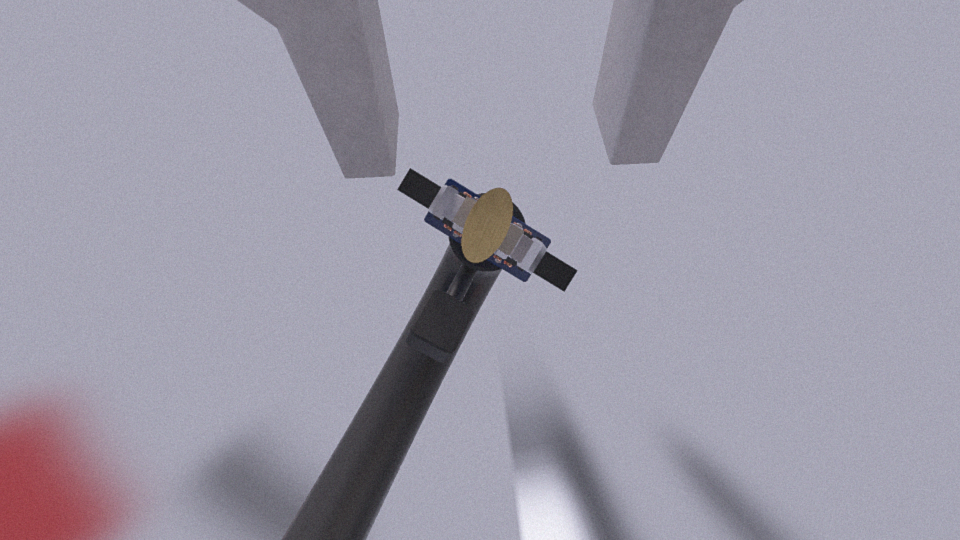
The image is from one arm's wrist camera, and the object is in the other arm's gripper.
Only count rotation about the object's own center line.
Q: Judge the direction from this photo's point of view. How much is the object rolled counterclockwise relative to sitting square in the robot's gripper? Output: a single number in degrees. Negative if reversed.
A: 7

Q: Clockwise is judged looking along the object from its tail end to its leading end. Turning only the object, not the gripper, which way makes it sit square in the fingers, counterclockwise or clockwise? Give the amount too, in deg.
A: Counterclockwise, 7°

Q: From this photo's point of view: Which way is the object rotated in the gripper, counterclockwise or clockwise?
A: Counterclockwise
